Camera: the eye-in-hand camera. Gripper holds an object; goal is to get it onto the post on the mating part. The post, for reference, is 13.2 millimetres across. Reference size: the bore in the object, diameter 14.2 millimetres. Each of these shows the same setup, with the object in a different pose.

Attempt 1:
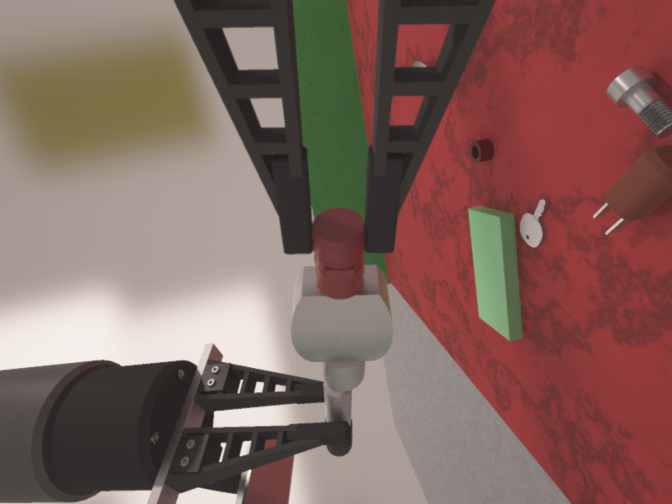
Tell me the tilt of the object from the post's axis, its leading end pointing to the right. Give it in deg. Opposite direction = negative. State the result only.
1

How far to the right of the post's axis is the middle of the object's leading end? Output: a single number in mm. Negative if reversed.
3

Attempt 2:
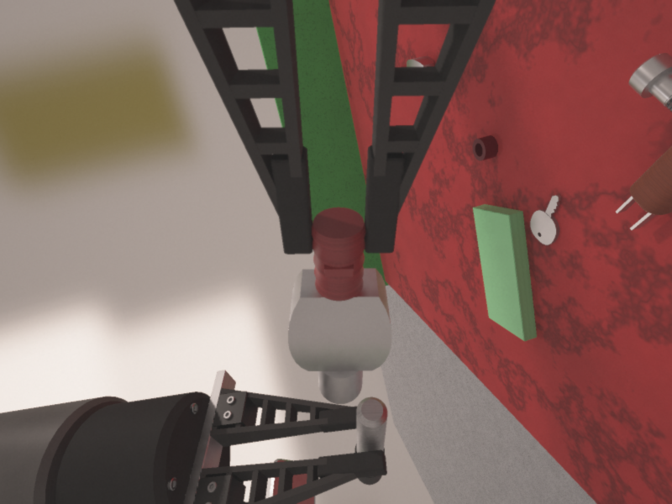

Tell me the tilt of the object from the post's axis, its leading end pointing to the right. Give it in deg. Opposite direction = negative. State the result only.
-1

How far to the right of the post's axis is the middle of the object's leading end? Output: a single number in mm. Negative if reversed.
-13

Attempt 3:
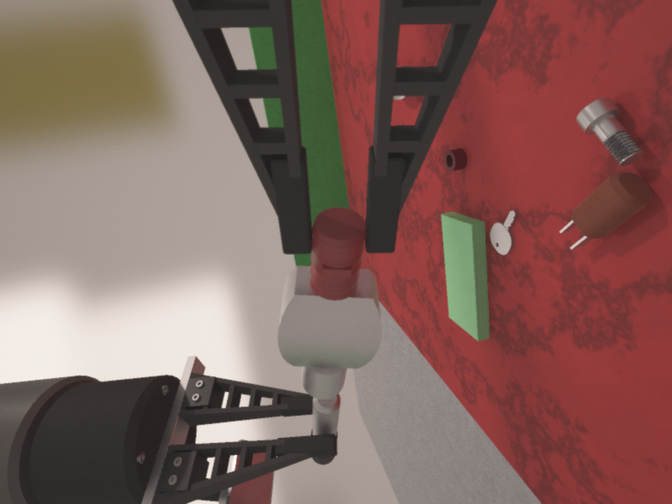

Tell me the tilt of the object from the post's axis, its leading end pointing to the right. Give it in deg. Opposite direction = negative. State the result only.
-2

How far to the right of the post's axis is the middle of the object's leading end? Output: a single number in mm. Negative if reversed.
-2

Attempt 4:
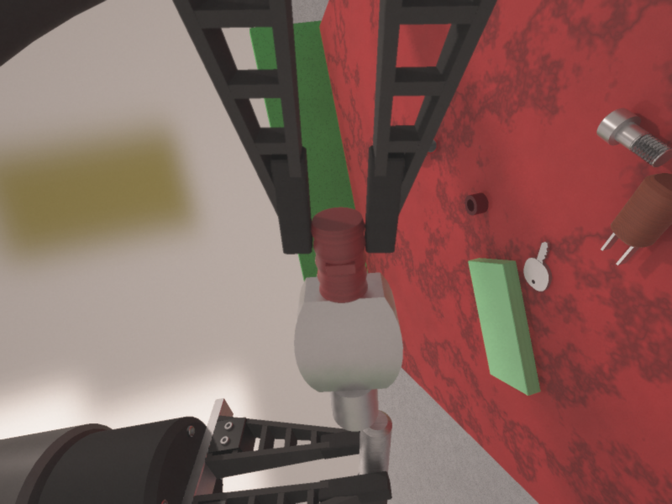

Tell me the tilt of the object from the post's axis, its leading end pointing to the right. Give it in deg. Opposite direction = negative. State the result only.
4

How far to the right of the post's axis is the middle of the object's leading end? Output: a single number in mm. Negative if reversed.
-9

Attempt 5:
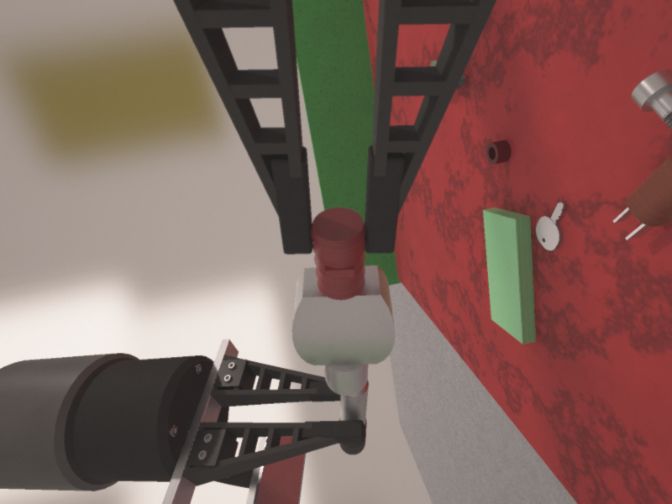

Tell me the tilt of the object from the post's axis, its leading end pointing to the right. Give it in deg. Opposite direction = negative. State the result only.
2

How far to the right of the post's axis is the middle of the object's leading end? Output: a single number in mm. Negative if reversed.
-4

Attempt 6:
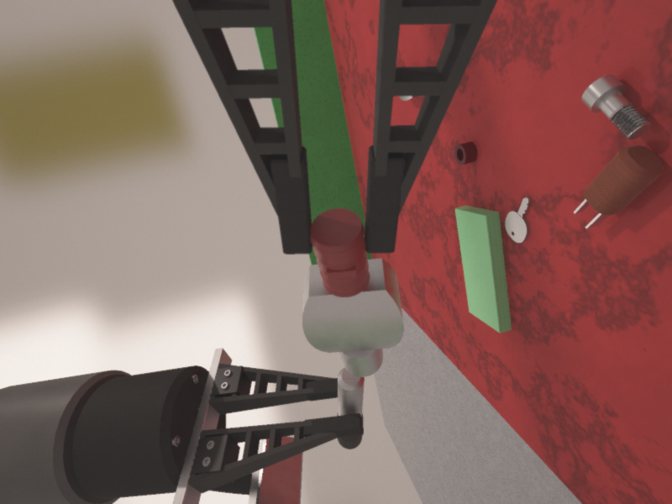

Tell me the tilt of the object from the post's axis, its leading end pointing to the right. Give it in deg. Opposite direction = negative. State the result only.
6

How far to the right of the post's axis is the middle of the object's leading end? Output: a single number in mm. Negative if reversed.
5

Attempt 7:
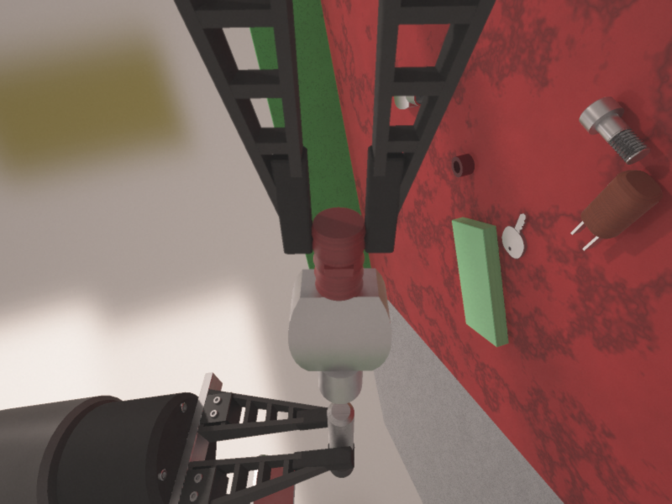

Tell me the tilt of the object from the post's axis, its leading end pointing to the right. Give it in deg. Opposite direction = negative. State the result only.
0

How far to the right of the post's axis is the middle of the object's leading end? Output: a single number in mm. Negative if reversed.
0
